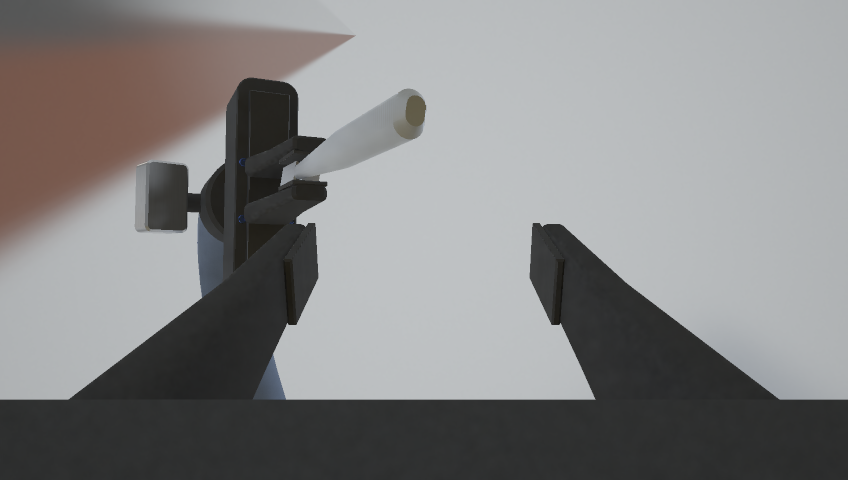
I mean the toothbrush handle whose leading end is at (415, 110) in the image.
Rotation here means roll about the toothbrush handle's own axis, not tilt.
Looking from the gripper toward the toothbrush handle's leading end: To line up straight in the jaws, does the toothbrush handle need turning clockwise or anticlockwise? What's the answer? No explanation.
Clockwise
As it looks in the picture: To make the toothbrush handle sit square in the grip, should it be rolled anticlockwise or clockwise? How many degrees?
Anticlockwise, 9 deg
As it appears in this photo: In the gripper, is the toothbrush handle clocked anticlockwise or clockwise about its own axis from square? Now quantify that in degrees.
Clockwise, 9 deg
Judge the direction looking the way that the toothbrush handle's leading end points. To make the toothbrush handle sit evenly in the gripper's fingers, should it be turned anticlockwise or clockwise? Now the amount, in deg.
Clockwise, 9 deg
